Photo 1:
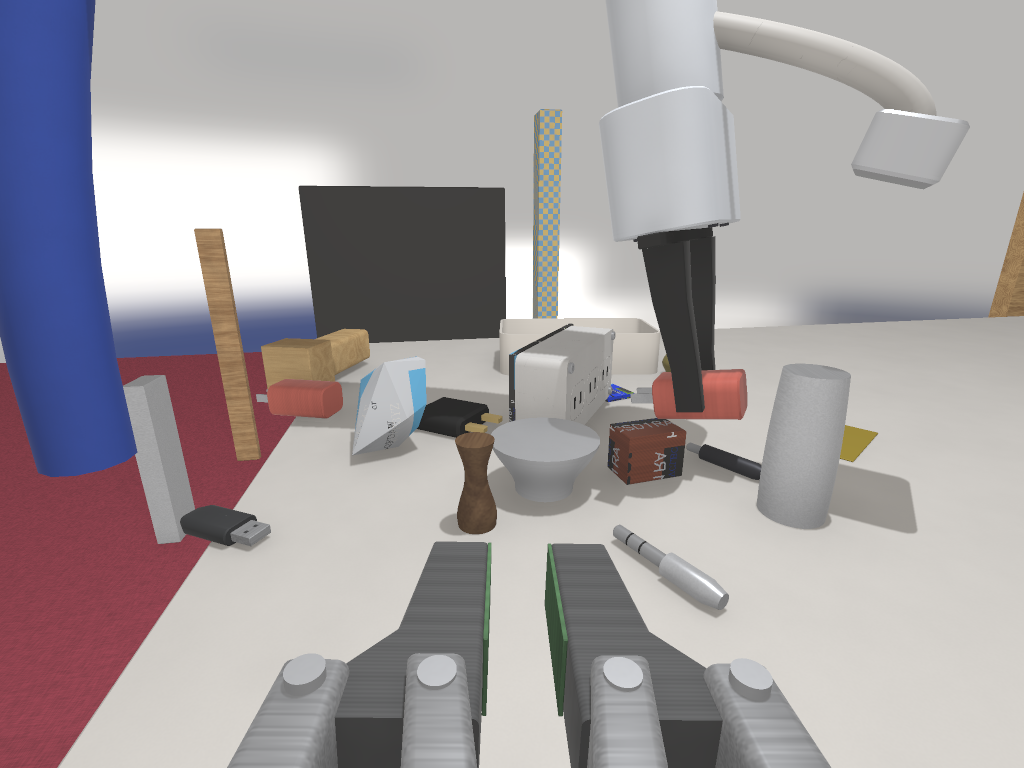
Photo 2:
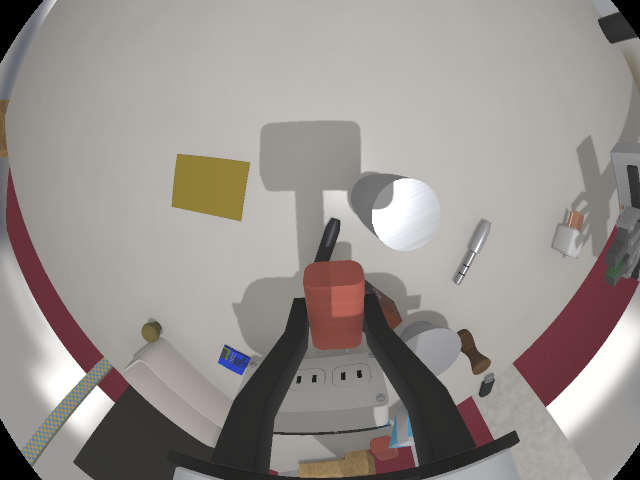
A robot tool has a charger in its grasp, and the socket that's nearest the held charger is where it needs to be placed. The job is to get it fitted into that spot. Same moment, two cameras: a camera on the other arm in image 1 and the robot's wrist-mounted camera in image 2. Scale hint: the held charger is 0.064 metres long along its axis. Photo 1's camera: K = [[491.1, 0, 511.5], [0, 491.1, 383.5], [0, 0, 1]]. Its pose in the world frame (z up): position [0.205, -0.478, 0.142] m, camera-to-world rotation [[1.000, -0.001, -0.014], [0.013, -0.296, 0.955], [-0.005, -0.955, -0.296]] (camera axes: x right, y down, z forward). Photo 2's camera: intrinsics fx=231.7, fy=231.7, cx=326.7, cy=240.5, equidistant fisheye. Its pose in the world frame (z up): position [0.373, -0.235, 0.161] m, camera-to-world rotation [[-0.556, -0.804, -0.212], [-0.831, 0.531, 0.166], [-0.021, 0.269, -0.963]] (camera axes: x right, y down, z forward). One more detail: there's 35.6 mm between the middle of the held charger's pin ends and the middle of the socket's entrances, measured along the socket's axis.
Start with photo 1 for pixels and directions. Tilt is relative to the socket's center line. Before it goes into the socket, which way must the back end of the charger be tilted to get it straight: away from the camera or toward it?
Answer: The back end must be tilted 10° away from the camera.

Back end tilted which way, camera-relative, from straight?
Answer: Toward the camera.

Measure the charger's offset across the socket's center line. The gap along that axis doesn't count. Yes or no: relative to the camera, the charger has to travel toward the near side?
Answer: Yes

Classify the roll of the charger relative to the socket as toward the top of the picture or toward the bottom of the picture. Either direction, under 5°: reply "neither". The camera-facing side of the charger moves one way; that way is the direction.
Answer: neither

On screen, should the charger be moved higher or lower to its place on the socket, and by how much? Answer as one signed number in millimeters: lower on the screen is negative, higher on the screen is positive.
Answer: -8 mm

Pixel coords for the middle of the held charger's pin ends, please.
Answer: (634, 395)

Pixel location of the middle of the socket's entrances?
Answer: (577, 400)

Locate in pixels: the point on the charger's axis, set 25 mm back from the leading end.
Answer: (673, 394)

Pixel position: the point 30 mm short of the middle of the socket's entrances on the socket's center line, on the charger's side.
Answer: (622, 406)

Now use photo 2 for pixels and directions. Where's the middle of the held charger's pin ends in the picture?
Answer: (337, 349)

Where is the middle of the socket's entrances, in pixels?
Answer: (351, 375)

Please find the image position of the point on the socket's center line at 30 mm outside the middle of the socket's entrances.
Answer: (346, 348)

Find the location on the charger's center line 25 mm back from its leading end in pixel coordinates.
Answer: (336, 325)

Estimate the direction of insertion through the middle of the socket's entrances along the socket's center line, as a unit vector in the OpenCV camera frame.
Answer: [0.17, 0.95, 0.26]

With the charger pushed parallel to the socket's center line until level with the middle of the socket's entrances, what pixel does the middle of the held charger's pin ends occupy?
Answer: (344, 381)

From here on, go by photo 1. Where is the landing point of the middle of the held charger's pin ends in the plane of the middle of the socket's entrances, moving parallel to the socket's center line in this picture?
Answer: (580, 388)
